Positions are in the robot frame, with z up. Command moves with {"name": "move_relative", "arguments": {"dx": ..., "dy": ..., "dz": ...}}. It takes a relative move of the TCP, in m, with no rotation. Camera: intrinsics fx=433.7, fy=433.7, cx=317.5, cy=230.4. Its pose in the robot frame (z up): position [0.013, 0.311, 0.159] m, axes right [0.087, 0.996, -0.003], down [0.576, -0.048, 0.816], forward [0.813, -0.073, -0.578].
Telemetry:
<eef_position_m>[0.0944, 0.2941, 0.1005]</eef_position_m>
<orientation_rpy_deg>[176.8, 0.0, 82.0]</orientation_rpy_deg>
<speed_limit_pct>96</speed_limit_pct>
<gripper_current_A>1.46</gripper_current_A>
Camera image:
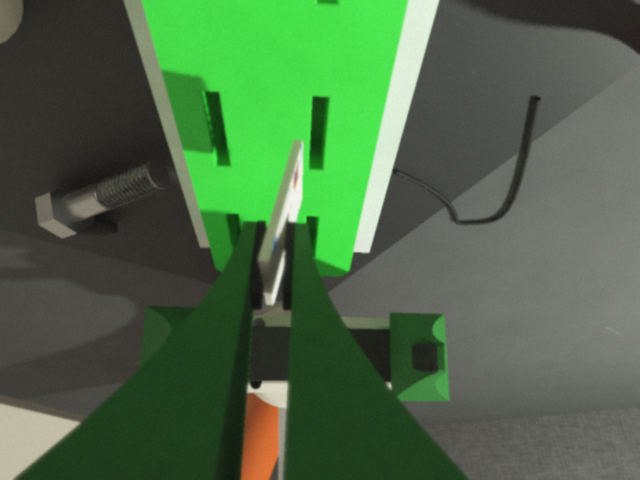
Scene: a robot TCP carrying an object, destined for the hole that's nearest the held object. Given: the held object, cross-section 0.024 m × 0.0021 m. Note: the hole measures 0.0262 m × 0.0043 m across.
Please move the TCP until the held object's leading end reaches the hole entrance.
{"name": "move_relative", "arguments": {"dx": 0.0006, "dy": 0.0049, "dz": -0.0130}}
